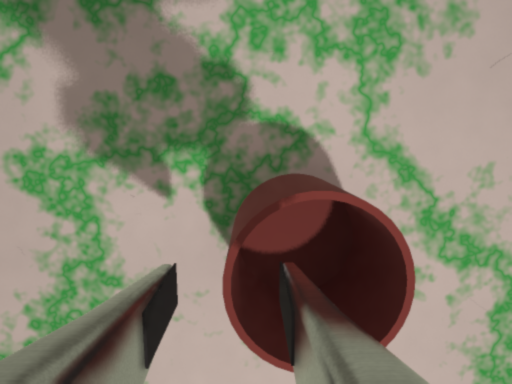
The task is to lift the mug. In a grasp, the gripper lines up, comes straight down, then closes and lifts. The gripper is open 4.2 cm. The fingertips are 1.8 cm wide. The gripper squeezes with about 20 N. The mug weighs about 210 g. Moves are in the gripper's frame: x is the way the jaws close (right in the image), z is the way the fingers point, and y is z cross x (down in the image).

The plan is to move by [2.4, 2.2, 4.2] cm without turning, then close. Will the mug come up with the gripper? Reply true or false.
false

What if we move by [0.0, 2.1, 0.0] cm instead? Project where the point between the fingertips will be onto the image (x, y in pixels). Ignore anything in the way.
[229, 330]

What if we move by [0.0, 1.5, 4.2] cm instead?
[234, 277]
